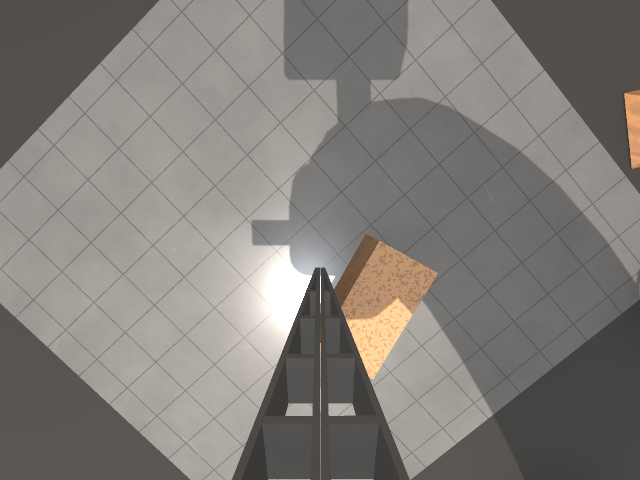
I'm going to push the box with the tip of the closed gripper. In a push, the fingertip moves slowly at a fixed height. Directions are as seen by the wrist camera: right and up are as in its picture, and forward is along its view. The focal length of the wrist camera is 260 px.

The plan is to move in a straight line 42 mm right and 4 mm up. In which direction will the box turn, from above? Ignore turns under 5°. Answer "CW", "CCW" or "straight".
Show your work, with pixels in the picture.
The push goes from [320, 279] to [391, 272].
In the picture, it goes mostly right.
The center of mass is at [368, 299].
The push's line passes above the center of mass.
Pushing right, above the center of mass, turns it clockwise.
Answer: CW

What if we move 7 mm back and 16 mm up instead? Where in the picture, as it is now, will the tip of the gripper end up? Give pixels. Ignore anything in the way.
[320, 253]

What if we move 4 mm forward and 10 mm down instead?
[320, 295]
